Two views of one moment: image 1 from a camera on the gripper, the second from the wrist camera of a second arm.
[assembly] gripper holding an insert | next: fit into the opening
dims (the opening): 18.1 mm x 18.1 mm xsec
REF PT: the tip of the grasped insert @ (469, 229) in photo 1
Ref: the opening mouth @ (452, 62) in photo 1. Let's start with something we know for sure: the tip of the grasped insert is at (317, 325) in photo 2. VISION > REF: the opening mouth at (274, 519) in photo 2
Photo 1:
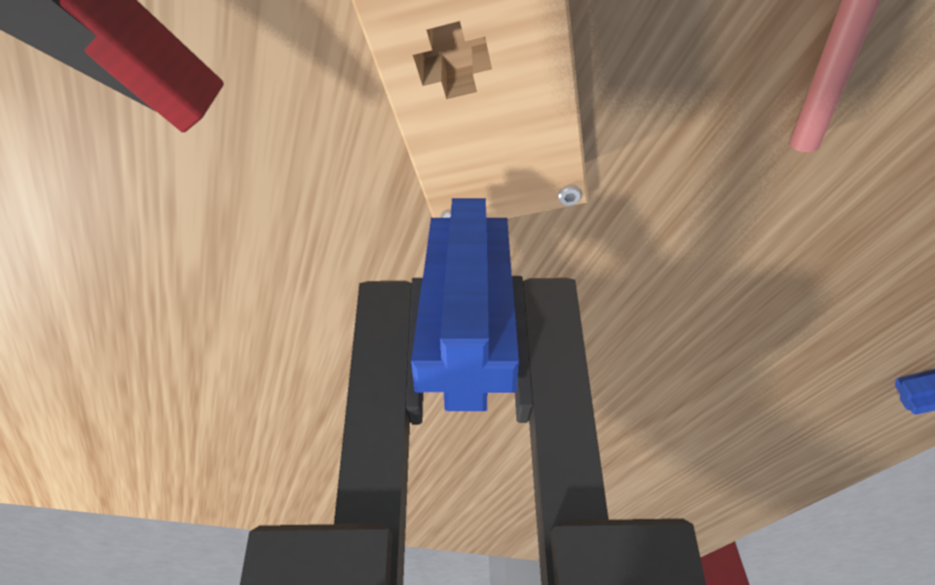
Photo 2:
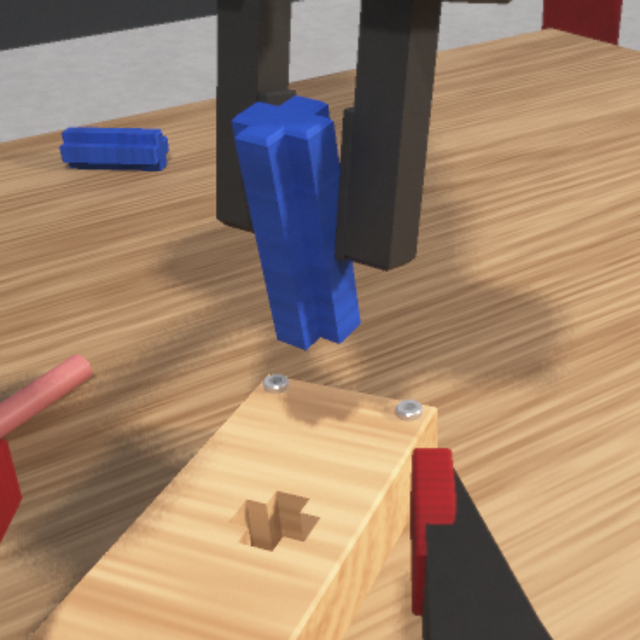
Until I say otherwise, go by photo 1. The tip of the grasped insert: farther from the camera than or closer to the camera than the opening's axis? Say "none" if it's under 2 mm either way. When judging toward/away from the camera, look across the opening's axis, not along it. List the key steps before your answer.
Photo 1: tip at (469, 229), opening at (452, 62)
Photo 2: tip at (317, 325), opening at (274, 519)
Let g be the gap along the axis, d the offset away from photo 1's camera, and s the offset to the right in photo 1
s ≈ 3.2 mm
In photo 1 it looks 35.9 mm out along the axis: 0.42 g + 0.91 d - 0.02 s = 35.9
In photo 2 it looks 39.3 mm out along the axis: 0.76 g + 0.46 d + 0.46 s = 39.3
Solving: g = 35.9 mm, d = 23.0 mm
So: farther

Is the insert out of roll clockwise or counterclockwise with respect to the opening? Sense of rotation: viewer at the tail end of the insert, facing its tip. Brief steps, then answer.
Across its tip, its midline runs from (435, 229) to (502, 229)
Matched to the opening, that would run from (436, 235) to (502, 223)
So it's rolled about 13° clockwise
So: clockwise

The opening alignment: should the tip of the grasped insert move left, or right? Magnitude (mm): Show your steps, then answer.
Tip at (469, 229), opening at (452, 62)
Gap along the axis ≈ 35.9 mm
Pushed straight in, it lands at (466, 144)
Its miss has a component of 12.3 px right
Scale that way ≈ 3.82 px/mm
Offset = 12.3 / 3.82 = 3.2 mm
So: left, 3.2 mm

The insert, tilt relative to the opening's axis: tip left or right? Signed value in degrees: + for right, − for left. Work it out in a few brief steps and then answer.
Tip at (469, 229)
30 mm back along its center line: (466, 314)
If it were straight, that would be at (472, 330)
The difference has a component of 5.3 px left
At about 5.18 px/mm, that's 5.3 / 5.18 = 1.0 mm
Its tail end leans asin(1.0 / 30) = 2° that way, so its tip points right
So: 2

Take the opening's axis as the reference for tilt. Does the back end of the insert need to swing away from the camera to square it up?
Yes

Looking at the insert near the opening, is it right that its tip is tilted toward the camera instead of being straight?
No
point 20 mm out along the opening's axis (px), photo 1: (452, 103)
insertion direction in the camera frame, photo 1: [-0.02, -0.74, 0.68]
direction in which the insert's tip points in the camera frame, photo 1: [0.02, -0.62, 0.78]
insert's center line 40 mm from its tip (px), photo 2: (287, 152)
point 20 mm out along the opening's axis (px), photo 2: (265, 445)
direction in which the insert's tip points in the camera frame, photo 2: [0.09, 0.73, 0.68]
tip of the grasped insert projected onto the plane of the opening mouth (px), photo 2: (328, 459)

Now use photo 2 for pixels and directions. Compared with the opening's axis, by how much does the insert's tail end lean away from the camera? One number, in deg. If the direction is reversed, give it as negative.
-8

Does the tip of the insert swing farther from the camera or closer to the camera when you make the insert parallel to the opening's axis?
closer
